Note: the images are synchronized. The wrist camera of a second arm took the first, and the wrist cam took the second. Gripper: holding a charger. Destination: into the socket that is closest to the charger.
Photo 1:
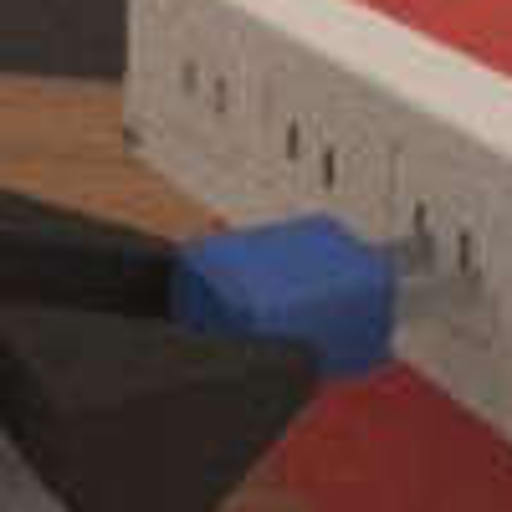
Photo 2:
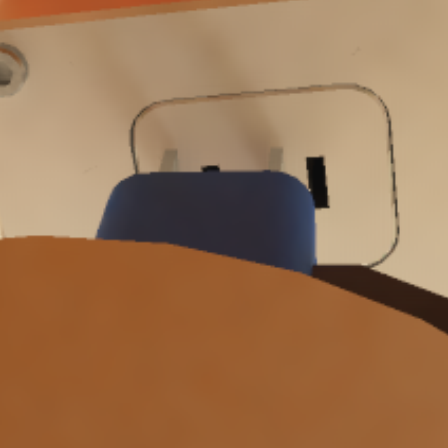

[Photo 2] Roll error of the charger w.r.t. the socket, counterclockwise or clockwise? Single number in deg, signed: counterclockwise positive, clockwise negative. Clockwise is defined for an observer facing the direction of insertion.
-4

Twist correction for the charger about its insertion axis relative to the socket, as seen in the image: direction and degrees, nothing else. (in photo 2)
counterclockwise 4°

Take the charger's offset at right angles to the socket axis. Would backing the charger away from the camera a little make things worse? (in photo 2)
No

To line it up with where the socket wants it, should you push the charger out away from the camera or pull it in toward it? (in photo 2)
Push out
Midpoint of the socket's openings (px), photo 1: (441, 239)
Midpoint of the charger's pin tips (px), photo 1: (455, 267)
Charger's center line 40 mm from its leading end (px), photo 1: (204, 320)
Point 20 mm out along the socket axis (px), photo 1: (322, 263)
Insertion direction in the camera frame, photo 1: [0.80, -0.08, 0.60]
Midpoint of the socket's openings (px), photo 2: (265, 187)
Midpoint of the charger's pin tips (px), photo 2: (225, 171)
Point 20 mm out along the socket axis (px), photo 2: (255, 272)
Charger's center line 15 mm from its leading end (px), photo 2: (214, 231)
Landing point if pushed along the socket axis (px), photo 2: (225, 170)
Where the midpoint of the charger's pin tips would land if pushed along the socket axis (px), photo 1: (456, 267)

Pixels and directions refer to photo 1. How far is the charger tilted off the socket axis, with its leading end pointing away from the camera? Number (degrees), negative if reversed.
0

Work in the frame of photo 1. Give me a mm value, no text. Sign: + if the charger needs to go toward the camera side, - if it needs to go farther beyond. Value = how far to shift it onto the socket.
-3
